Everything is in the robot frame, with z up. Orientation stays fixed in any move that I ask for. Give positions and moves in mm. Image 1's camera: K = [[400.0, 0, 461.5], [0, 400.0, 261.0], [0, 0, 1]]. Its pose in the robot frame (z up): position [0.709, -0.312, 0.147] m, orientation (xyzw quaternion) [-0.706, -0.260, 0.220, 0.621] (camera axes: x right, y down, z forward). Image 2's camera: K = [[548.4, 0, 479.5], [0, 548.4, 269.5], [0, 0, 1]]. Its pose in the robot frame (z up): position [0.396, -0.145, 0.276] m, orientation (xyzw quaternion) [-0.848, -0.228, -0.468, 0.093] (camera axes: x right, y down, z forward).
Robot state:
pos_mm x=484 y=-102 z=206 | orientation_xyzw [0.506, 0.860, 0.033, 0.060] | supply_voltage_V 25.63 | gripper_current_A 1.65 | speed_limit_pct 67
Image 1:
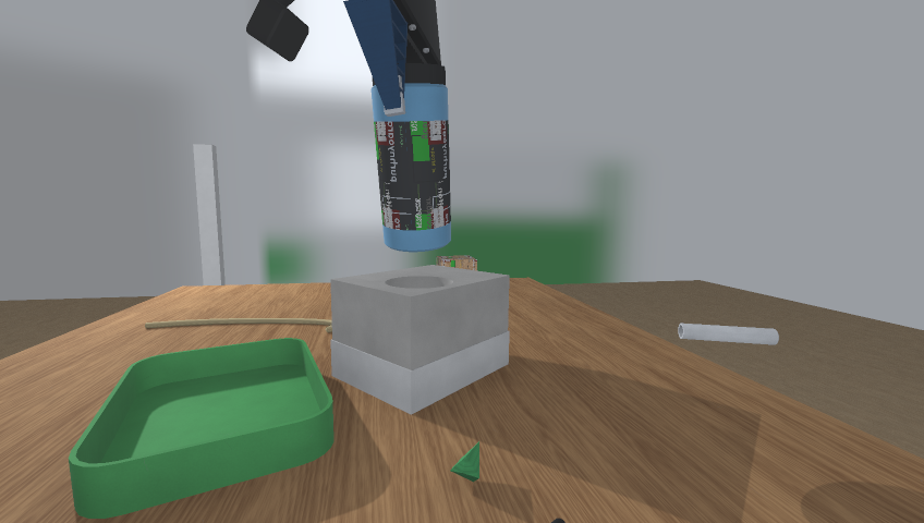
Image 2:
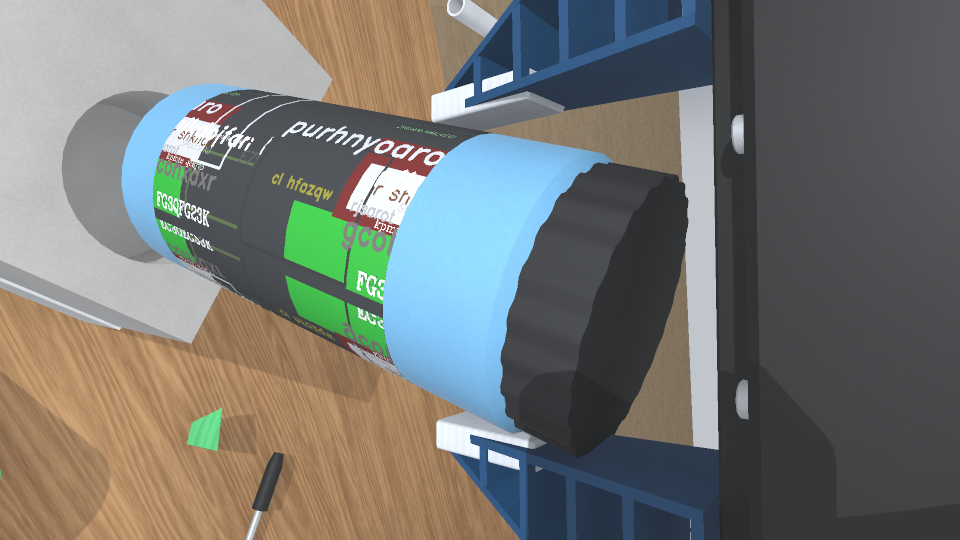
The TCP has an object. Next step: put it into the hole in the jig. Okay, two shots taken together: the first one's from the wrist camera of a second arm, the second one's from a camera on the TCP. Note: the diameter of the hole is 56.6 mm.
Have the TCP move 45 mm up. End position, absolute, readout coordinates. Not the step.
x=484 y=-102 z=251
